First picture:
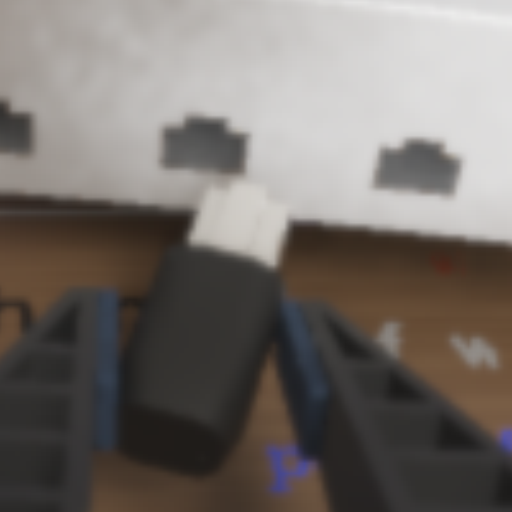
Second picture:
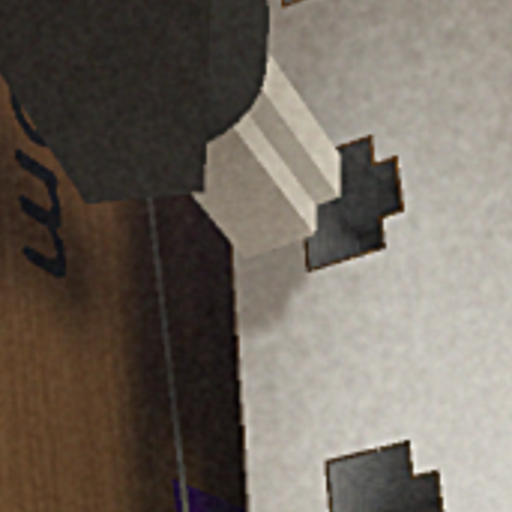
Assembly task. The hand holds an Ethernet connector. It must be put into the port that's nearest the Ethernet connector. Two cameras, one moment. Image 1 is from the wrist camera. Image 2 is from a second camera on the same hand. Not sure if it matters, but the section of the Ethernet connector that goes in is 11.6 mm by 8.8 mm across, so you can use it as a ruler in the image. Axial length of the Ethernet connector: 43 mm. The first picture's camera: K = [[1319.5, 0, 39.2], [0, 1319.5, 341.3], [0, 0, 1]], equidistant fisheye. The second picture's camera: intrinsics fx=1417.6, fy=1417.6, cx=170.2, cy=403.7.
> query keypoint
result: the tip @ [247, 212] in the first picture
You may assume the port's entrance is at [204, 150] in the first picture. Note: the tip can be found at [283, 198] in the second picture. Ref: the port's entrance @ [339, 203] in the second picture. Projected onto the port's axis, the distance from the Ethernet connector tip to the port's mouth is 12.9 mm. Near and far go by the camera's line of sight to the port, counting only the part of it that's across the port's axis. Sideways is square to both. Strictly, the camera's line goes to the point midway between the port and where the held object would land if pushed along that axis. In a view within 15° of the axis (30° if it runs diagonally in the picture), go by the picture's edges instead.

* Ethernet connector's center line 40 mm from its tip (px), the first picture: [172, 424]
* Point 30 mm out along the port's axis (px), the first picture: [193, 286]
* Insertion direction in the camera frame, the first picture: [0.14, -0.71, 0.69]
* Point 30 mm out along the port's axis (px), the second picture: [191, 18]
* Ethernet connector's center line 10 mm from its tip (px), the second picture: [224, 121]
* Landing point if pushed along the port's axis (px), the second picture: [341, 265]
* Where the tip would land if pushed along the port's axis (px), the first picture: [249, 157]
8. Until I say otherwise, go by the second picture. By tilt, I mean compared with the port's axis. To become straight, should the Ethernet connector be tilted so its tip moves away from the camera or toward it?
It should be tilted so its tip moves away from the camera.
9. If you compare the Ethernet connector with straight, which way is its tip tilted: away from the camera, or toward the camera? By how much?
Toward the camera, 12 degrees
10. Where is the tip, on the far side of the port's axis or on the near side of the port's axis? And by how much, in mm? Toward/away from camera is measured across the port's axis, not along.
Near side, 5.8 mm
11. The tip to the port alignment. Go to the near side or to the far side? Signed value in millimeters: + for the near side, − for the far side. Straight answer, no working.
-5.8
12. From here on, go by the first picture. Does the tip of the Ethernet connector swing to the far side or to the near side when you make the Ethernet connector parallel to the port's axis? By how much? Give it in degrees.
Far side, 3°
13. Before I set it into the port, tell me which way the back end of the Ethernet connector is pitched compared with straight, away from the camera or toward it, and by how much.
Away from the camera by 3°
